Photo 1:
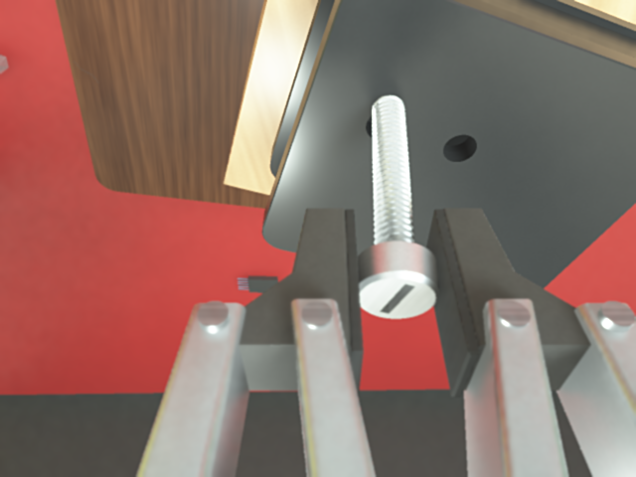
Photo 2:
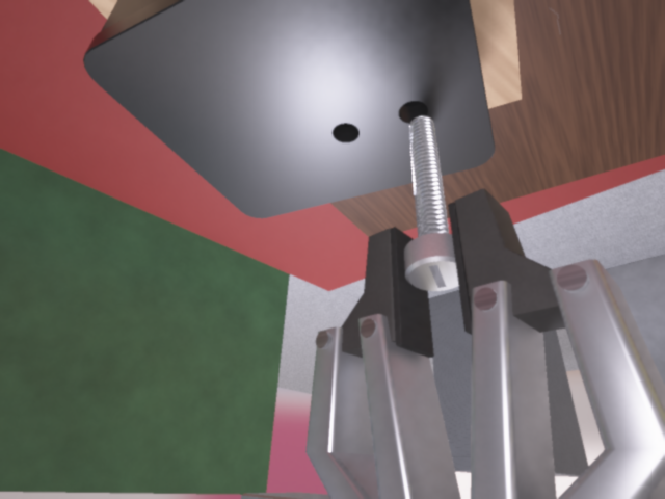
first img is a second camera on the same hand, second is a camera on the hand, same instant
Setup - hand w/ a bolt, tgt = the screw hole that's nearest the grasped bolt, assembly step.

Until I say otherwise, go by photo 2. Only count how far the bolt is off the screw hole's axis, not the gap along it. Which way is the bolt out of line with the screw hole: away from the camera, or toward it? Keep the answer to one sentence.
It is out of line away from the camera.
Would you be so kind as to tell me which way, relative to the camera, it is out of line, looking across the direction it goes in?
Away from the camera
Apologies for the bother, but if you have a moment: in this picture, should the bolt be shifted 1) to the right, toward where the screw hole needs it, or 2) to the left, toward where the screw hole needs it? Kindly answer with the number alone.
2
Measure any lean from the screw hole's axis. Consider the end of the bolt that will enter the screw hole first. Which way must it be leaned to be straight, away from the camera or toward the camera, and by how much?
Toward the camera, 6°
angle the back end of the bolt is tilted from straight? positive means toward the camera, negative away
+6°
